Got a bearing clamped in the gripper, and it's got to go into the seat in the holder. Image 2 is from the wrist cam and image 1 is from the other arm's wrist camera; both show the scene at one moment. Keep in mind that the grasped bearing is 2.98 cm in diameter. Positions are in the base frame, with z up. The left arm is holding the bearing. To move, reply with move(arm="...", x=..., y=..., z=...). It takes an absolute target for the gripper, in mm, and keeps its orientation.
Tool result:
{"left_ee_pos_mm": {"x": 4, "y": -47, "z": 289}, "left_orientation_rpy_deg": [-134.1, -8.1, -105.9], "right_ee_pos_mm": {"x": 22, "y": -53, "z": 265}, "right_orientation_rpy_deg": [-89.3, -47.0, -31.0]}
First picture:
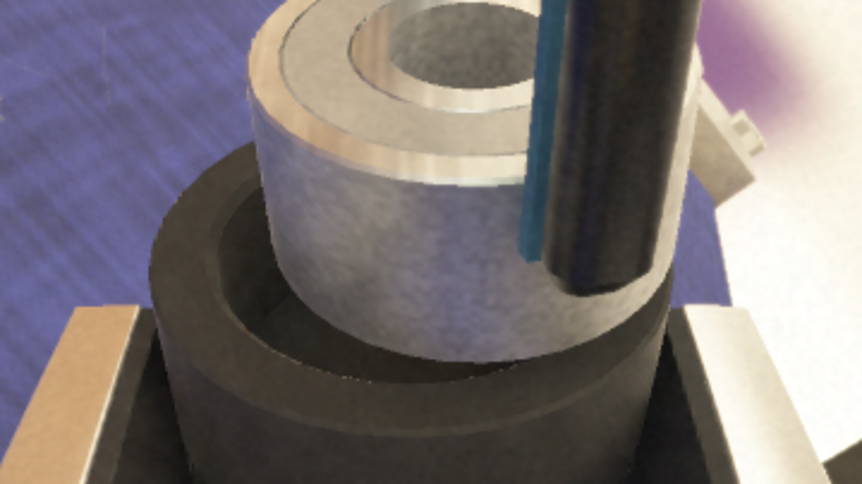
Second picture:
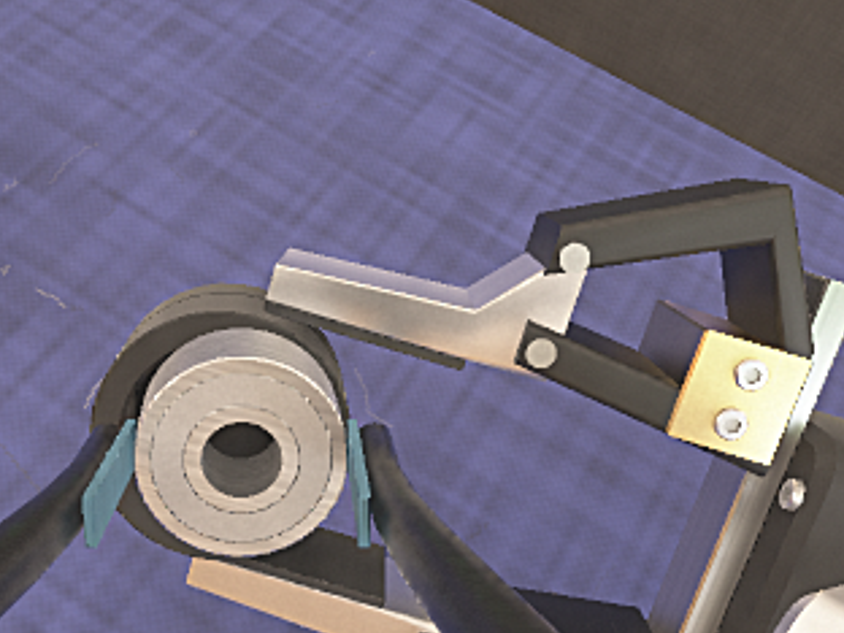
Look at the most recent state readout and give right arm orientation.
[-89.3, -47.0, -31.0]
